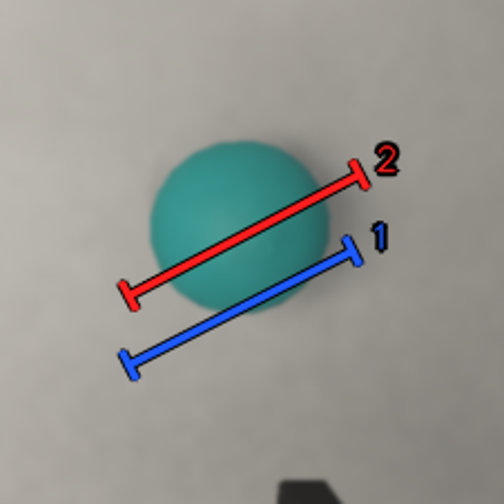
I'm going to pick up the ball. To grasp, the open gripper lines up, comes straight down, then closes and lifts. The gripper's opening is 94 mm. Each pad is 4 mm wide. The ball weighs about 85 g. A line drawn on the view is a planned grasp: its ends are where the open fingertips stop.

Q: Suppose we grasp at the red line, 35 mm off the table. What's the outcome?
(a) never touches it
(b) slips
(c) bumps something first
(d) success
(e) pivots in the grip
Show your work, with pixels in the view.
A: Open fingertips: (128, 295) and (359, 174)
Way in: clear.
The fingers overlap it by 30 mm from their tips.
Width at the pads: 64 mm
Once gripped, the pads press on it about 10° from head-on.
Weight: about 85 g
Center of mass: (236, 228), 3 mm horizontally from the middle of where it's gripped
The pads can hold that.
Answer: d
